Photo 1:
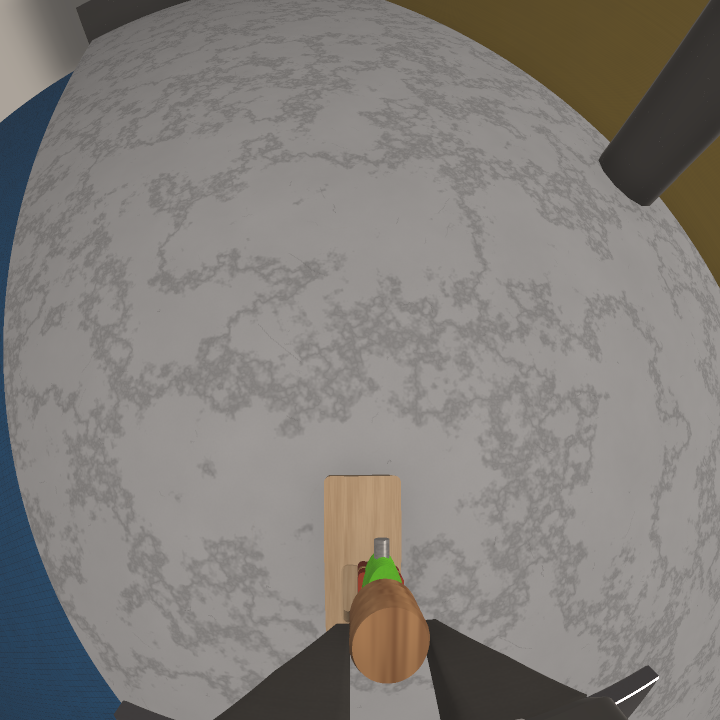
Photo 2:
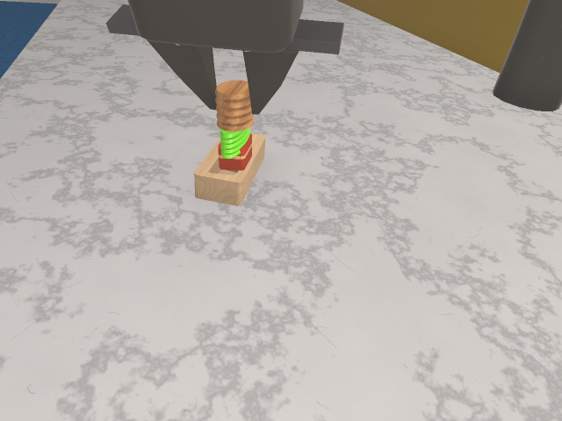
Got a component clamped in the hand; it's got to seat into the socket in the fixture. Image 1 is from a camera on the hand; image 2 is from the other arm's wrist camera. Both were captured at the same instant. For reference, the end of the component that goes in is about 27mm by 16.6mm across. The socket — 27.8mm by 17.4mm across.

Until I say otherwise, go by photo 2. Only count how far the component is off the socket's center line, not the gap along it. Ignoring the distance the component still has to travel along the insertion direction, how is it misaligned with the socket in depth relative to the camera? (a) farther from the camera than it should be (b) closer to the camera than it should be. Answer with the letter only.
a
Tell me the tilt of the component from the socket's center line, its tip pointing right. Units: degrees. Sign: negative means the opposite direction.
3.0
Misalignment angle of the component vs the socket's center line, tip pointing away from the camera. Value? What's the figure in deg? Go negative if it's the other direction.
-0.8
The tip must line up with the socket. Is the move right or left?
Left
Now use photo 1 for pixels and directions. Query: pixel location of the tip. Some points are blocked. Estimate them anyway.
[378, 589]
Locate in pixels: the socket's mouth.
[364, 595]
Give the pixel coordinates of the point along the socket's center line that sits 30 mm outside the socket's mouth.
[372, 626]
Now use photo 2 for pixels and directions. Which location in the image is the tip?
[236, 161]
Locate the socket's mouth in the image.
[227, 163]
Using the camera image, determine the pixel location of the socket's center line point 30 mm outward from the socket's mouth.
[228, 121]
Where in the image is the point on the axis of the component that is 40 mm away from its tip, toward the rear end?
[235, 103]
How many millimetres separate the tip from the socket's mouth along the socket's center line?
1.2 mm
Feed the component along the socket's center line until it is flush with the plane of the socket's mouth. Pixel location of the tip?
[236, 163]
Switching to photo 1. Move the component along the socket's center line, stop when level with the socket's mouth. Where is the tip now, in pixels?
[377, 588]
